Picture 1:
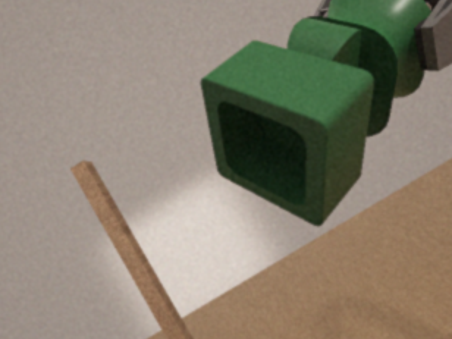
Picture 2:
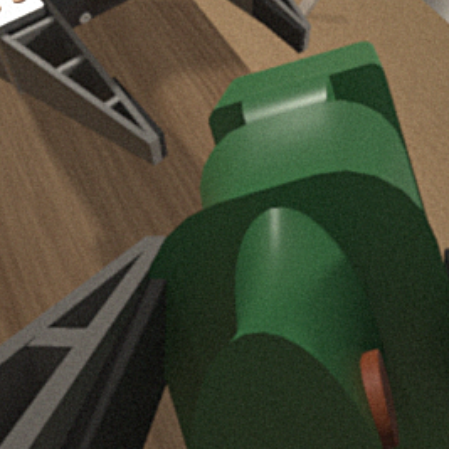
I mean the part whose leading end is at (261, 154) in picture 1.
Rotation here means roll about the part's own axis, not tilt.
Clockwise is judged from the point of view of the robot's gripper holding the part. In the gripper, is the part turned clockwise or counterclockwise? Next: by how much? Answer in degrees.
counterclockwise, 19°
